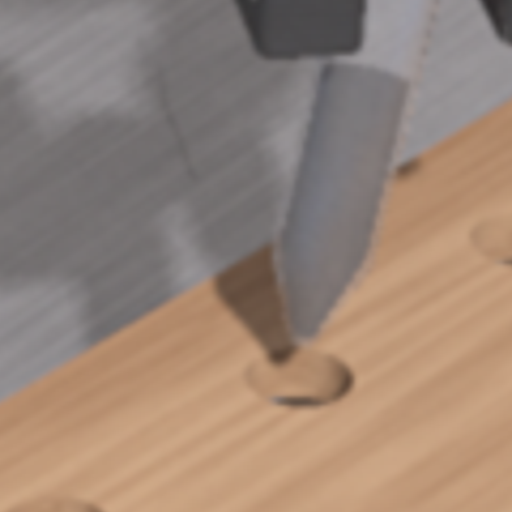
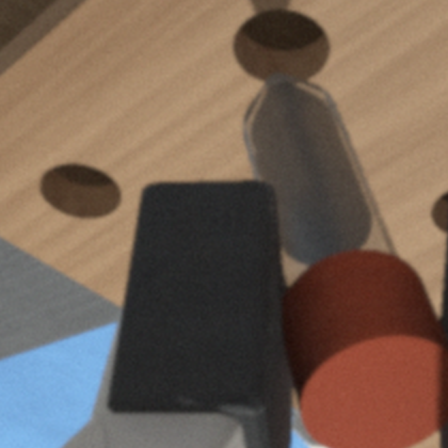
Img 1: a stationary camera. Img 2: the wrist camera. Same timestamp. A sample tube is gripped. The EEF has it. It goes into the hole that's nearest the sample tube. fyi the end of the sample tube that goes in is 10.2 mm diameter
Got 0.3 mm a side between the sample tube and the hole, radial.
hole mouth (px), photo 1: (299, 377)
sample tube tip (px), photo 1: (301, 342)
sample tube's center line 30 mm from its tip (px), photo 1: (371, 52)
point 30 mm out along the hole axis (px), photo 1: (318, 118)
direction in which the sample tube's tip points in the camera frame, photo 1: [-0.16, 0.91, 0.39]
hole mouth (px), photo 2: (281, 48)
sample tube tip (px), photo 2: (277, 83)
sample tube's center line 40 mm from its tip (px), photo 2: (353, 314)
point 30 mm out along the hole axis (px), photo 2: (266, 261)
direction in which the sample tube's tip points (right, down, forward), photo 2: [-0.14, -0.63, 0.76]
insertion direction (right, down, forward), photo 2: [0.06, -0.82, 0.57]
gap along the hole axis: 0.0047 m
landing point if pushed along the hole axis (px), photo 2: (279, 54)
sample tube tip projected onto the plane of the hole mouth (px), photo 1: (298, 382)
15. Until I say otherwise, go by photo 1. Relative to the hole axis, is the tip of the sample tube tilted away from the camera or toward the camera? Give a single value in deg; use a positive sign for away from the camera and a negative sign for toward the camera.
-17
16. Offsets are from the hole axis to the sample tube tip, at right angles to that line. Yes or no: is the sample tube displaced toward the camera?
Yes
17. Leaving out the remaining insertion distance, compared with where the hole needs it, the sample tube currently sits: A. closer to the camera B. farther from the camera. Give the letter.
A
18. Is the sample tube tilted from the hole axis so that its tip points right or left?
left
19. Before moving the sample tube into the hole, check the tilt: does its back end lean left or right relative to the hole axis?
right
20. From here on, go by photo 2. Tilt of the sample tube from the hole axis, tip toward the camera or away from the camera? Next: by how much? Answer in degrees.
away, 16°
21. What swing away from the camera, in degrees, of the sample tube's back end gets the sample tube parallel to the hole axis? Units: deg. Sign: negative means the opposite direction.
16
